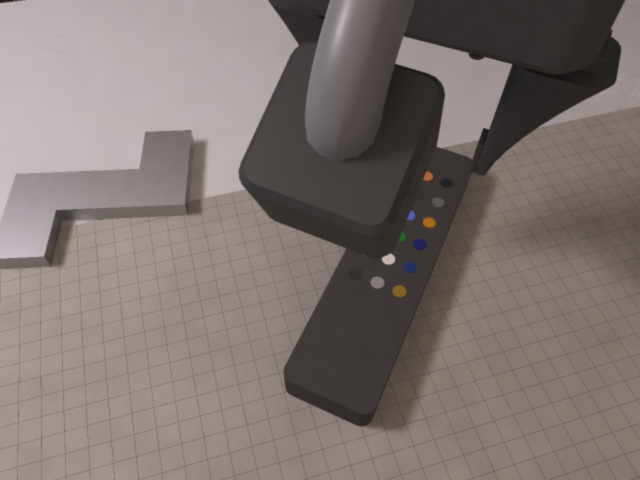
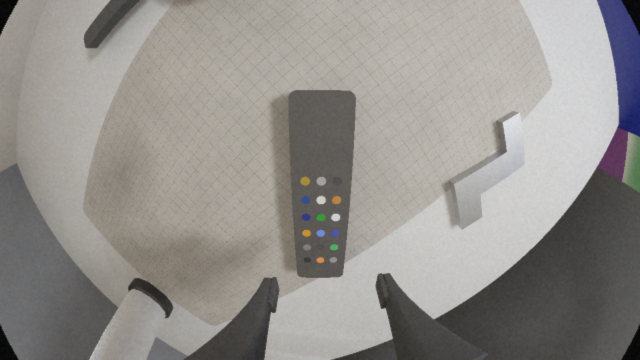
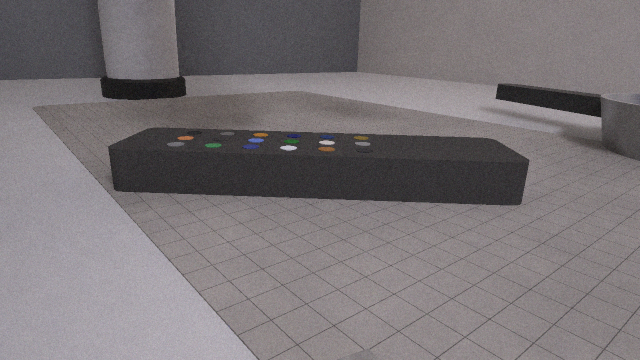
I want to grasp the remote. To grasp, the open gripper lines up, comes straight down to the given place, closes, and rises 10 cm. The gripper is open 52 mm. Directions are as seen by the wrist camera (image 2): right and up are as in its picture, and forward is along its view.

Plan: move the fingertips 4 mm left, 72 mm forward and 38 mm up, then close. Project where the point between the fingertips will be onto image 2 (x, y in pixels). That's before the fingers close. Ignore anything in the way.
(320, 199)

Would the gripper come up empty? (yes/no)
no

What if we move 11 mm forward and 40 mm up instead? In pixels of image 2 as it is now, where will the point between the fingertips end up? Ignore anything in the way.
(327, 206)

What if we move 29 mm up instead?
(327, 230)

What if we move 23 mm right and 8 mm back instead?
(374, 288)

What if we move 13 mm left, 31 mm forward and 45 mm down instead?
(307, 316)
